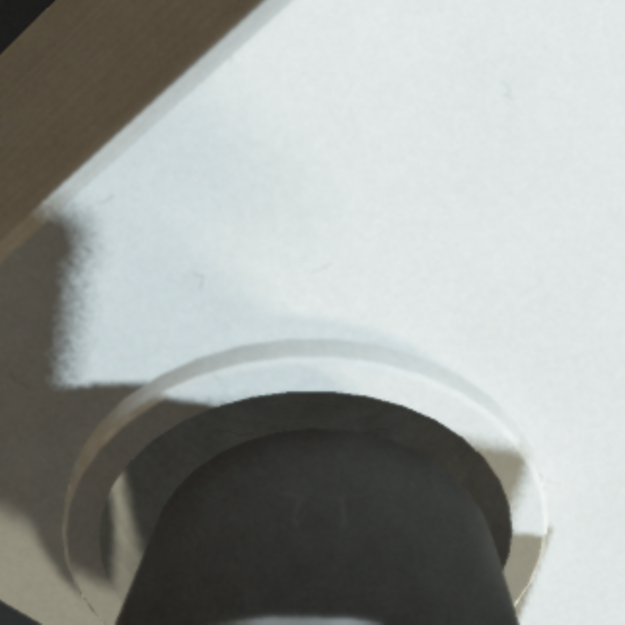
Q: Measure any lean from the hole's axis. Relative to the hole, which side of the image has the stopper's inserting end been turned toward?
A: Right
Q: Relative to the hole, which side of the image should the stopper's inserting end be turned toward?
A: Left
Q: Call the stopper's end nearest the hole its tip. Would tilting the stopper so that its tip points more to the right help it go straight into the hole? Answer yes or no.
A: no
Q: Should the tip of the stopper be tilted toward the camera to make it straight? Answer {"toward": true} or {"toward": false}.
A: {"toward": true}
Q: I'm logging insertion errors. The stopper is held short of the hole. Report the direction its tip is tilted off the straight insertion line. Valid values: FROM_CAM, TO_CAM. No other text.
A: FROM_CAM
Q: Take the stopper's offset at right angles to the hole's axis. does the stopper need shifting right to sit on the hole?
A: no
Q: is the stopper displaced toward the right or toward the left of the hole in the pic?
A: toward the right
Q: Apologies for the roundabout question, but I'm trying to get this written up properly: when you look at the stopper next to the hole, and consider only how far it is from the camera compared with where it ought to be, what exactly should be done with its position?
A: Move it closer to the camera
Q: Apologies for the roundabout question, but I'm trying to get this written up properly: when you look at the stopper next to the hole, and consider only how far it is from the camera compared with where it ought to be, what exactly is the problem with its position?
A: It's too far from the camera
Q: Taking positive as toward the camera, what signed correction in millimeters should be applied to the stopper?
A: +0.6 mm
